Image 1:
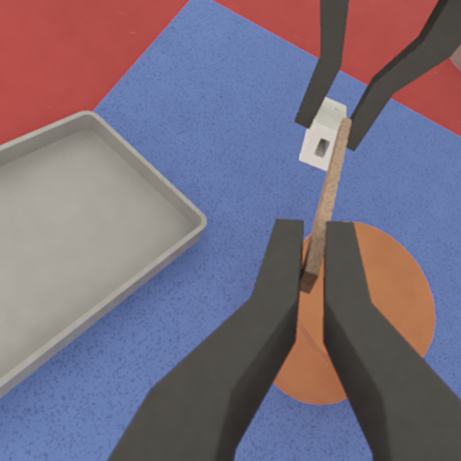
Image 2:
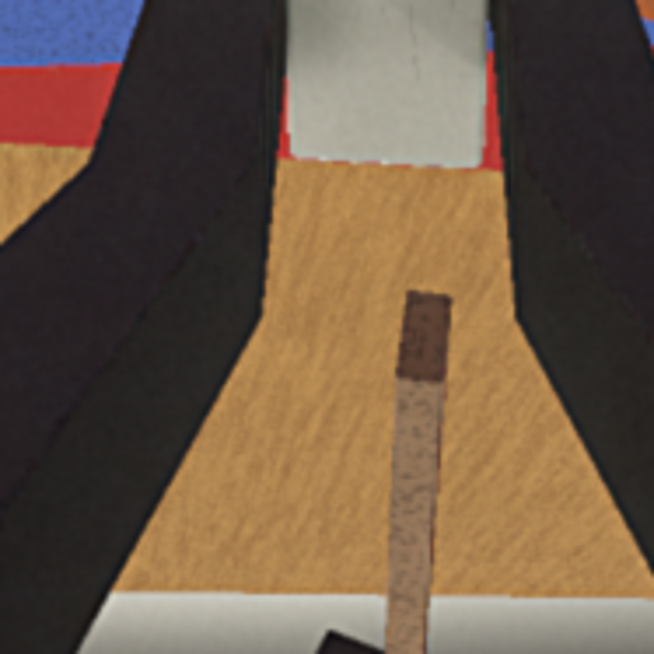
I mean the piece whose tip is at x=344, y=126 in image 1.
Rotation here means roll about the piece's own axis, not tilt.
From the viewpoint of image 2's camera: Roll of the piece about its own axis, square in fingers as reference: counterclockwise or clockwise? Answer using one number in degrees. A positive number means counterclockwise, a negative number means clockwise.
+16

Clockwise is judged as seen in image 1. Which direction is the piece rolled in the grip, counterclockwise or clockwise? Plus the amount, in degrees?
Clockwise, 16°

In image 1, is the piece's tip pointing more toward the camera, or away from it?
Away
